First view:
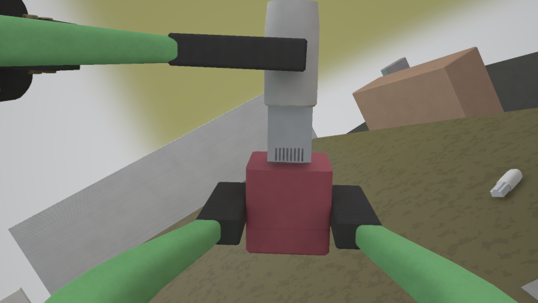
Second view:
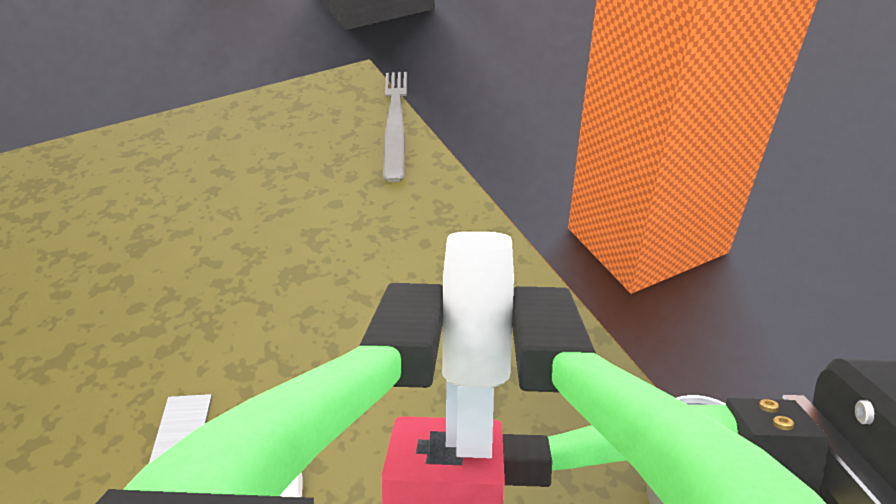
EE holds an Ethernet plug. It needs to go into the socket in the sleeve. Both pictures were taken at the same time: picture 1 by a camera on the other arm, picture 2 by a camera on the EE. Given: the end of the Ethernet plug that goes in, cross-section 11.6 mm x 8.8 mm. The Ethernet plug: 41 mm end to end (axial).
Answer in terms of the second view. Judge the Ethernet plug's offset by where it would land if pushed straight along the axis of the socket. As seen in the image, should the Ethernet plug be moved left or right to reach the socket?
Left
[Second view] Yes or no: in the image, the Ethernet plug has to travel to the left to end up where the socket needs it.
Yes
